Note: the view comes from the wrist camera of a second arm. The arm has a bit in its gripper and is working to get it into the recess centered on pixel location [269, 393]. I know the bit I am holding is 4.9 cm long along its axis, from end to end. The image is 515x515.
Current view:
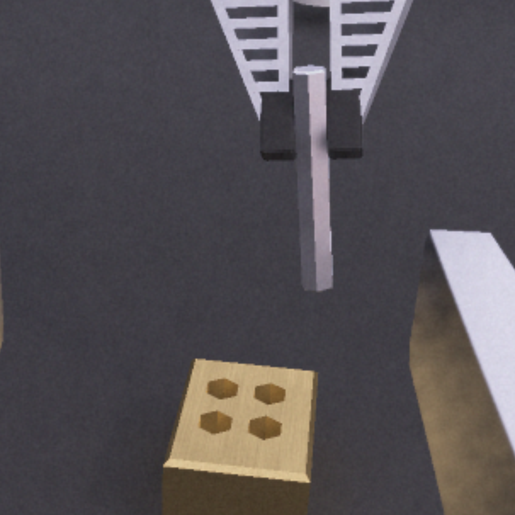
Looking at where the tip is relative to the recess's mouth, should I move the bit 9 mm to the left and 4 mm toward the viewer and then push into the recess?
No. Tilt the bit's back end 7° to the right and 7° toward the viewer, pivoting on its tip. Then make that move, and push it straight in.
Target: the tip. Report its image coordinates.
[317, 286]
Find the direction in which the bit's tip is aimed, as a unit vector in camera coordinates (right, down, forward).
[0.06, 0.95, 0.30]
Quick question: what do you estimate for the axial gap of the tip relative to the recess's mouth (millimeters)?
28
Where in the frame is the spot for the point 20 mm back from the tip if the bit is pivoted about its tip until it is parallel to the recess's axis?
[325, 206]
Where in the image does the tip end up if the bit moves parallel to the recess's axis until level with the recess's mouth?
[308, 386]
